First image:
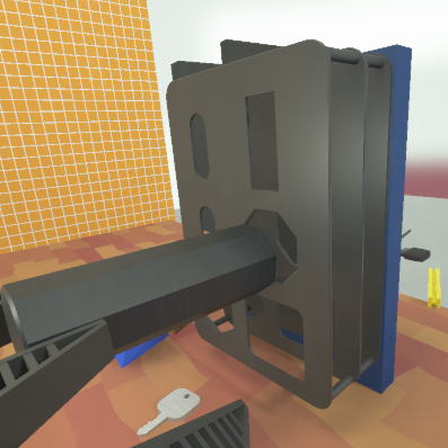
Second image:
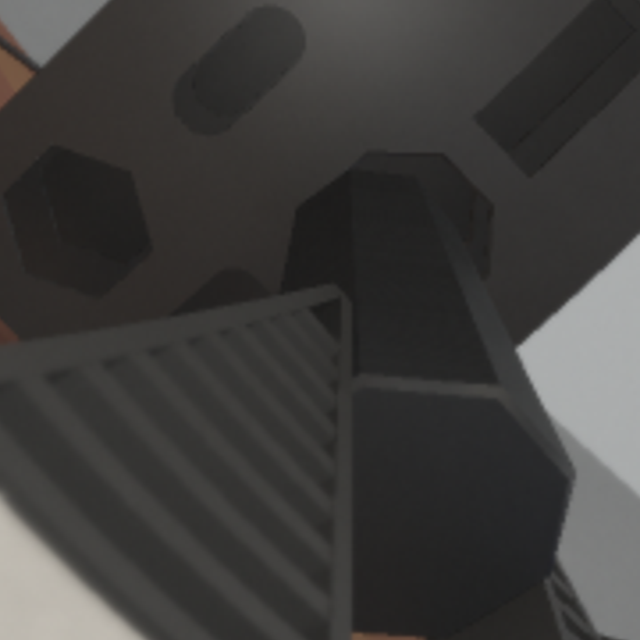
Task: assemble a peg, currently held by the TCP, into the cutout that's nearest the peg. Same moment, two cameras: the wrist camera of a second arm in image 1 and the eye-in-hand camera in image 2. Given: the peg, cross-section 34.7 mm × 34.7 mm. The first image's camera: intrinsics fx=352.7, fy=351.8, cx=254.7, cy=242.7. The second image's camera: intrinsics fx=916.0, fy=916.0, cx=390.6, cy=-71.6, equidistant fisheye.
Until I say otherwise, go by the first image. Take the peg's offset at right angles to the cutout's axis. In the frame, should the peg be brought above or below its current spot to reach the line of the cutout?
Above

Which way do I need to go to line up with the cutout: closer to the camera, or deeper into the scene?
Closer to the camera.
